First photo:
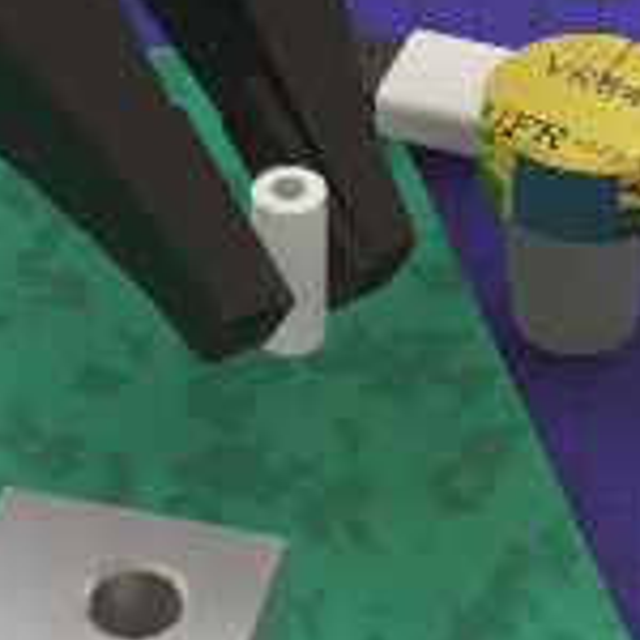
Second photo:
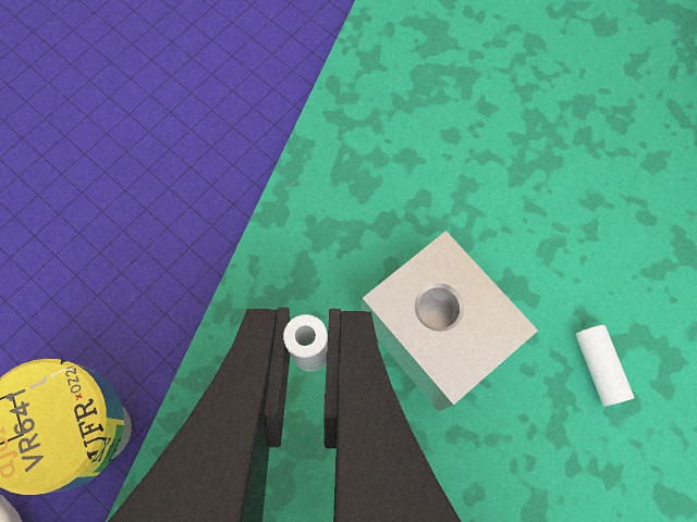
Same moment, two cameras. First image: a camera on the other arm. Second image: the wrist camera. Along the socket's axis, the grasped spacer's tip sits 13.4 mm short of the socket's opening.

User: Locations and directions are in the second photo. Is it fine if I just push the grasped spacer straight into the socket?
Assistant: No. Shift the grasped spacer 30 mm to the right and 13 mm toward the top of the picture. Then guide it straight in.
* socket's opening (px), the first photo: (135, 598)
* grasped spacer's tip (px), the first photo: (289, 331)
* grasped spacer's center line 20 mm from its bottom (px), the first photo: (289, 190)
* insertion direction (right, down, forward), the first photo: [0.01, 0.70, 0.72]
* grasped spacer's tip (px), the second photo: (310, 352)
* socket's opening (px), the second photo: (439, 307)
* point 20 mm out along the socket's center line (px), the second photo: (452, 285)
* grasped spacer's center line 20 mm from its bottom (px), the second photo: (305, 335)
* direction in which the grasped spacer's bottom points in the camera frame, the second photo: [0.00, 0.30, 0.96]
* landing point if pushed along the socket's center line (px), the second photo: (313, 361)
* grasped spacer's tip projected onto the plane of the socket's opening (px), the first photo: (290, 418)
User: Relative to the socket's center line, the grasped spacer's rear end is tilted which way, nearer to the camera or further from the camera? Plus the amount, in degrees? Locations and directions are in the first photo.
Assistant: 0°
